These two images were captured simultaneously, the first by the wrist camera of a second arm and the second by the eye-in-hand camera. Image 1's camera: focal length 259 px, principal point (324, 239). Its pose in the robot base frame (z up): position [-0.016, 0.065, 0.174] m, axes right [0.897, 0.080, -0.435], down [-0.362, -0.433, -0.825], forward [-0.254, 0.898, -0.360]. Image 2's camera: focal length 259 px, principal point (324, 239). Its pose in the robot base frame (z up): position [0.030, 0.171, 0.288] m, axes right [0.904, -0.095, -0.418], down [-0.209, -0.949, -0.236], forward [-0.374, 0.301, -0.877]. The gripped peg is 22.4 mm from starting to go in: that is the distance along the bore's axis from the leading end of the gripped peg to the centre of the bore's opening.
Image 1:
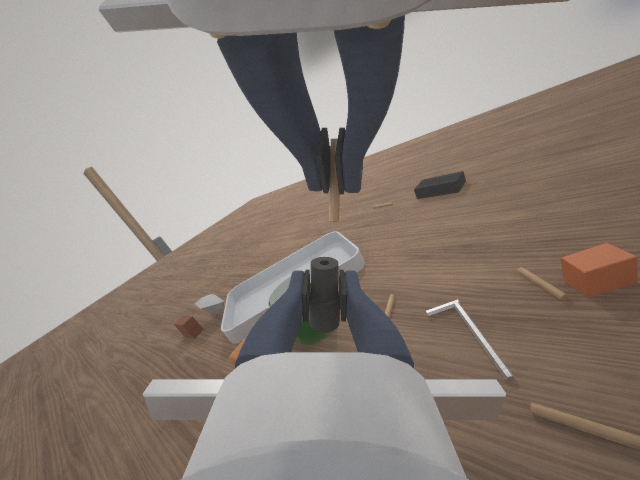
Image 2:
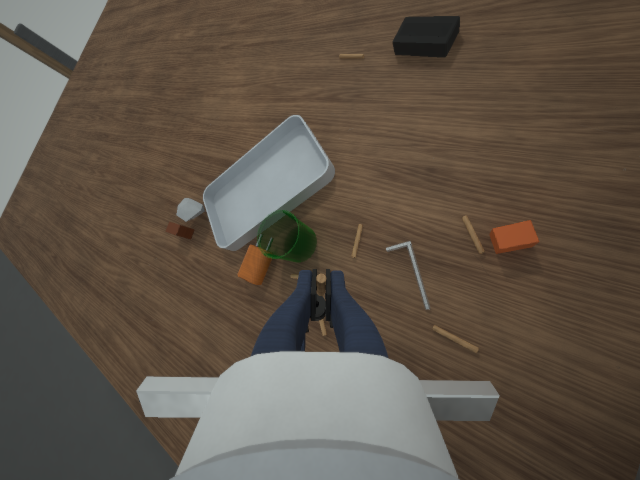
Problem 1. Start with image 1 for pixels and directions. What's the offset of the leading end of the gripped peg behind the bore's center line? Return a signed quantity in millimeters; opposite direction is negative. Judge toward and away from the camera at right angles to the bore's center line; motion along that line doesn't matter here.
4
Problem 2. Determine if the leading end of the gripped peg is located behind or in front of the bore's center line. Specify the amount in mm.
Behind, 4 mm
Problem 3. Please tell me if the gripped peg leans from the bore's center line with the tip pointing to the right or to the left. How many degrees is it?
Left, 1 degree
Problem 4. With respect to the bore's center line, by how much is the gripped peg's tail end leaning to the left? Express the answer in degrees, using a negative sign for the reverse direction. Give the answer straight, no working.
-1
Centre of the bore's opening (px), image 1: (324, 262)
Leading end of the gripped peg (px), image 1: (334, 220)
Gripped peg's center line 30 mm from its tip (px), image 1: (335, 159)
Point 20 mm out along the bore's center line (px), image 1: (324, 227)
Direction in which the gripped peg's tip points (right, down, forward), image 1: [-0.01, 0.93, 0.37]
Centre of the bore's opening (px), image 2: (315, 303)
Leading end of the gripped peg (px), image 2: (321, 292)
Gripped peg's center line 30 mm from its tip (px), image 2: (321, 282)
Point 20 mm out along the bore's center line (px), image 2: (314, 299)
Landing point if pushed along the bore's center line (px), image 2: (321, 297)
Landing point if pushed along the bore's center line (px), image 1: (333, 259)
